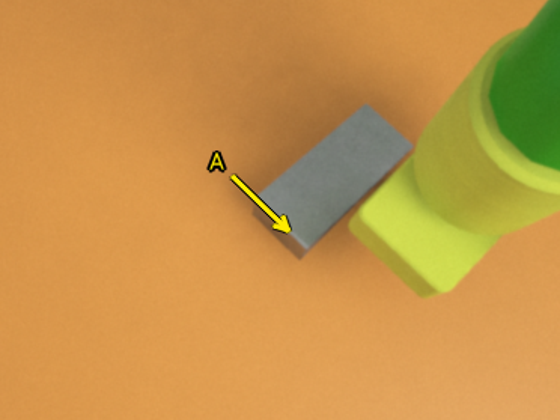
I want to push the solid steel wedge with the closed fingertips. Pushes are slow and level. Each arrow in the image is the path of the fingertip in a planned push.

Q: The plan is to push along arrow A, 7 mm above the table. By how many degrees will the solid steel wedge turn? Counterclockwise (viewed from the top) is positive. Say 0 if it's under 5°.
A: 24
